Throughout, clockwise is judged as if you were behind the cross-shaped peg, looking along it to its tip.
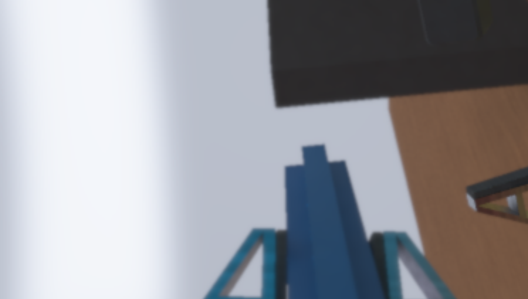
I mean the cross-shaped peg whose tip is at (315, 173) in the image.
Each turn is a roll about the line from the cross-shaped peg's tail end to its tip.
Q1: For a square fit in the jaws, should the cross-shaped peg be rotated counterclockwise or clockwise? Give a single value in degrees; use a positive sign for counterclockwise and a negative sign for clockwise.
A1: -7
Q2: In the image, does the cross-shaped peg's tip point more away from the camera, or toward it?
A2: Away
